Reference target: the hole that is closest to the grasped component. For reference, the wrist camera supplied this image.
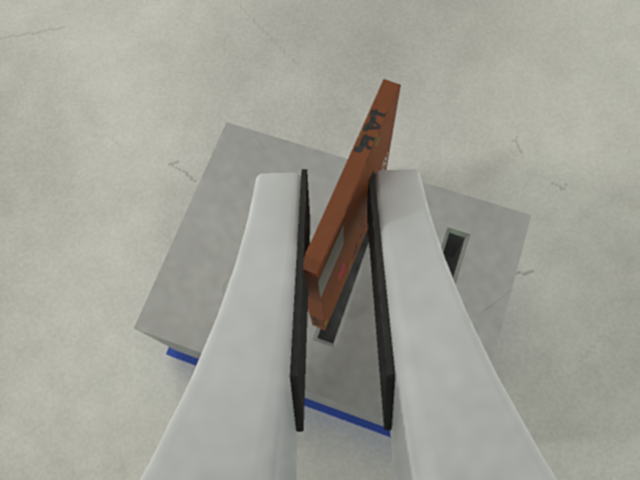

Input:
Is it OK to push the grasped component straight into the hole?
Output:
Not yet. Roll the grasped component 3 degrees anticlockwise, as seen from its tail end. Then slide it straight in.

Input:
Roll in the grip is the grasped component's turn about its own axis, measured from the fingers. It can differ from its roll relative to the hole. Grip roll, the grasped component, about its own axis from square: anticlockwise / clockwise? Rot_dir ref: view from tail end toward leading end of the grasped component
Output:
clockwise
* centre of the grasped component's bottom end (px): [348, 257]
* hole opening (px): [349, 271]
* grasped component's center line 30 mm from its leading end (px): [351, 179]
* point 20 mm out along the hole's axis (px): [350, 233]
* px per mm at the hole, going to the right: 5.9
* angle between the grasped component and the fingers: 59 degrees
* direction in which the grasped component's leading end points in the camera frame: [0.03, 0.31, 0.95]
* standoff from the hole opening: 8.5 mm
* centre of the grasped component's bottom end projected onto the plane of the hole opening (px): [348, 271]
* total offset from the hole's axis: 0.2 mm
